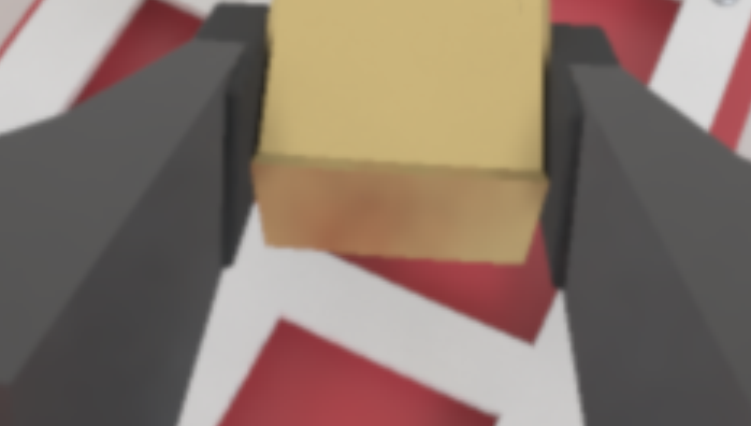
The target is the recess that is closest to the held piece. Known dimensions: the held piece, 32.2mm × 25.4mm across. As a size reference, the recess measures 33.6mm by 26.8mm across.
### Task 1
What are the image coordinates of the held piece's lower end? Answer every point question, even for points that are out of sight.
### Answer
(399, 168)

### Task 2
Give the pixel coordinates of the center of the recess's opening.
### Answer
(462, 218)

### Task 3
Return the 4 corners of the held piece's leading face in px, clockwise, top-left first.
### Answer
(291, 80), (517, 95), (515, 258), (273, 243)

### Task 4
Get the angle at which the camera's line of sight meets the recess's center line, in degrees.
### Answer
23

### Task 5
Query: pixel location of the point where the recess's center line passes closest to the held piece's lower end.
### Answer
(473, 163)

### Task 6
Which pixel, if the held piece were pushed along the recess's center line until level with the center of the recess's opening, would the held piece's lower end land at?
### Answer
(395, 223)

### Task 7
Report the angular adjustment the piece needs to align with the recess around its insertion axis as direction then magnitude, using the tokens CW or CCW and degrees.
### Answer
CW 22

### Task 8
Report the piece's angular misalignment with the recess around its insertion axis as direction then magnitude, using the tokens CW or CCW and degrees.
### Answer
CCW 22

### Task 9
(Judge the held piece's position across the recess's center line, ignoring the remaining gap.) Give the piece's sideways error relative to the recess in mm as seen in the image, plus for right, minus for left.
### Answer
-9.4 mm

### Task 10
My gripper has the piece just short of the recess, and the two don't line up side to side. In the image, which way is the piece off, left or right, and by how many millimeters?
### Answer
Left, 9.4 mm

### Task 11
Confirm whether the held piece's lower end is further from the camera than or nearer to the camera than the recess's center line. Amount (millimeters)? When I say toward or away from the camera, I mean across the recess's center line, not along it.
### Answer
2.0 mm nearer

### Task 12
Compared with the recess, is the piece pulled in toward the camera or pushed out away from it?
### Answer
Pulled in
